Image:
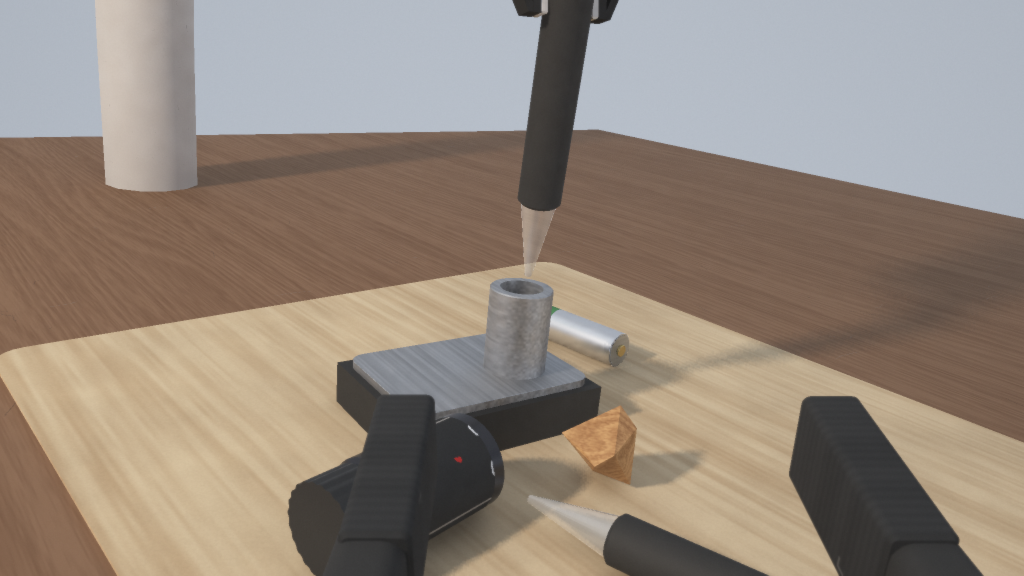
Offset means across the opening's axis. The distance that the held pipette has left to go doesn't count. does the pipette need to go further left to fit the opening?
yes
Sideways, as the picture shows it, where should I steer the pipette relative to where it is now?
Further left
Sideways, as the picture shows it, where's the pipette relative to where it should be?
Too far right
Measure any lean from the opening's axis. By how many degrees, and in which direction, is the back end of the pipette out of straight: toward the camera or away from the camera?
12°, toward the camera
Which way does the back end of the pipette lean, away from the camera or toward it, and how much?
Toward the camera, 12 degrees.
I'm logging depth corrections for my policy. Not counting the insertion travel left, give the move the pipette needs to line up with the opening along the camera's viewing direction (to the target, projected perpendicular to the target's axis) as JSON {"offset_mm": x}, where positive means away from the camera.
{"offset_mm": 1.9}
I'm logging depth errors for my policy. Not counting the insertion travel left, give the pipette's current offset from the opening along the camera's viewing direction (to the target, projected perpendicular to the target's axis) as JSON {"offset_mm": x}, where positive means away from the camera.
{"offset_mm": -1.9}
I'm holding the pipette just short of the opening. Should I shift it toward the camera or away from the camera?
I should shift it away from the camera.
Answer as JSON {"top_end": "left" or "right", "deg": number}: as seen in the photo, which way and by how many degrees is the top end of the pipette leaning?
{"top_end": "right", "deg": 2}
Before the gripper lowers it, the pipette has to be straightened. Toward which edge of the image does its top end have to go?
Left
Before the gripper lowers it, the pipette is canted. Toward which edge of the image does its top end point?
Right
